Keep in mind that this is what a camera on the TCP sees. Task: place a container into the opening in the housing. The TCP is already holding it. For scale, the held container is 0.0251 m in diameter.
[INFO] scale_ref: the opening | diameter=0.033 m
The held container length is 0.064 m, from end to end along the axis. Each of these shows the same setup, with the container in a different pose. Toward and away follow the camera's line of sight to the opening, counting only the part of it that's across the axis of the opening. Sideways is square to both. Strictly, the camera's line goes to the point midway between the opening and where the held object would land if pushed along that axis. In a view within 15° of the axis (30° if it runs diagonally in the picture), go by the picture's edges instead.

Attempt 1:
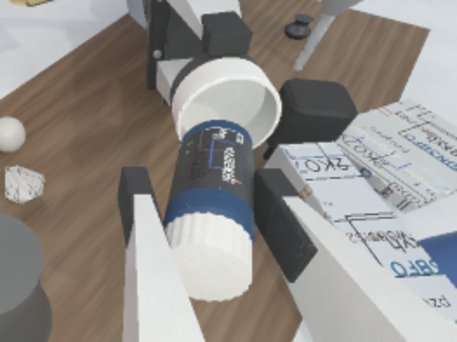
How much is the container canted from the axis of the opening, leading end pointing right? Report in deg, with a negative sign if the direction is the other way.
+12
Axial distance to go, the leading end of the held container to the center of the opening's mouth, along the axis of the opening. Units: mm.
3.8 mm

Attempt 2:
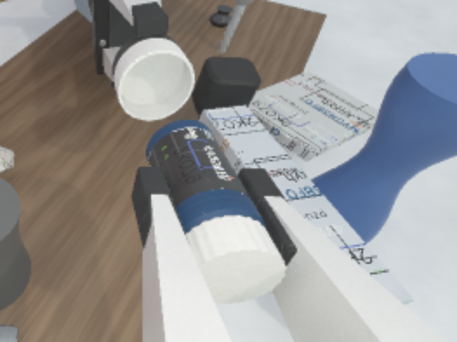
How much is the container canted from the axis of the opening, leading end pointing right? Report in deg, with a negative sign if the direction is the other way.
0
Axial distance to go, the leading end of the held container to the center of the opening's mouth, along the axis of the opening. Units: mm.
46.3 mm

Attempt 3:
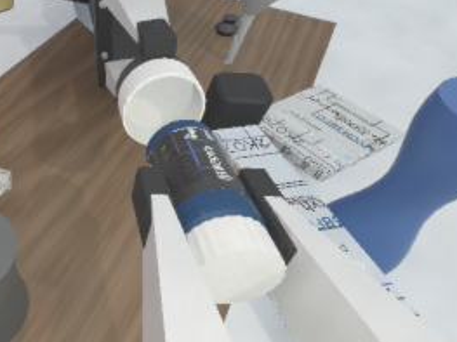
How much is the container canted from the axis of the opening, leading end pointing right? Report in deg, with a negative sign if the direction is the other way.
0
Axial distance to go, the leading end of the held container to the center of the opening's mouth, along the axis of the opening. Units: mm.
26.4 mm

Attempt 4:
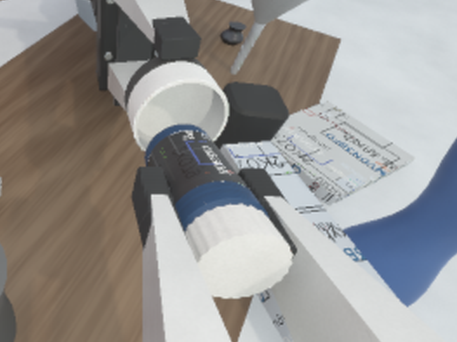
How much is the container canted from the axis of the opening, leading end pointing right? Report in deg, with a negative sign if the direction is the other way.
-3
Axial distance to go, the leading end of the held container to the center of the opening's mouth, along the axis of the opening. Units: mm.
5.7 mm

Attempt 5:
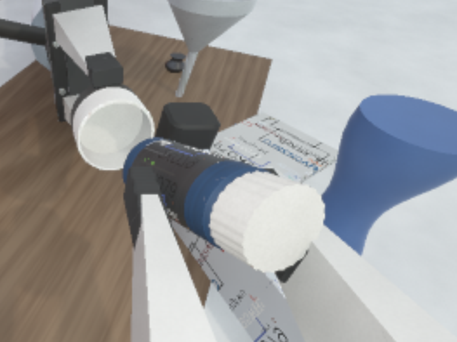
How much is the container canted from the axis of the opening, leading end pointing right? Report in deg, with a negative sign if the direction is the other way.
-18
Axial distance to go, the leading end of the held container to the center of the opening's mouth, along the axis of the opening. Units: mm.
26.8 mm

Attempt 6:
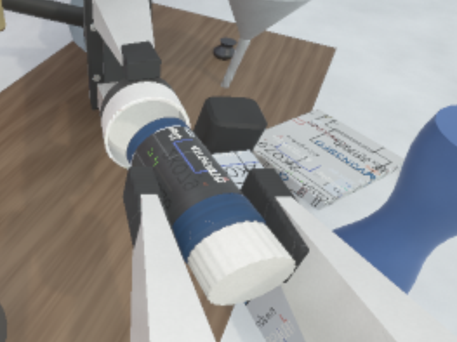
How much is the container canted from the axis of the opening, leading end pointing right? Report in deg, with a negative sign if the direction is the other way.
-10
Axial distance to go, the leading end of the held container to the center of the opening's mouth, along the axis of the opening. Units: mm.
14.4 mm

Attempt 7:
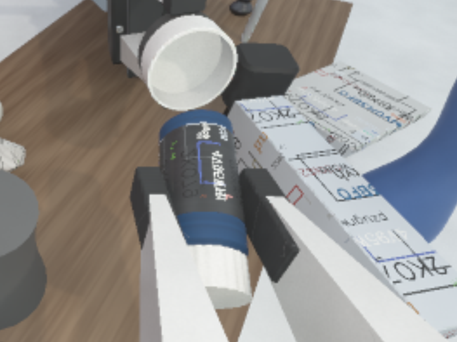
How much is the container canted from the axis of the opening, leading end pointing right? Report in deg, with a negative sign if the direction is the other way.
+17
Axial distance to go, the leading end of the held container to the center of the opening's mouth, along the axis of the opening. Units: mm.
31.0 mm
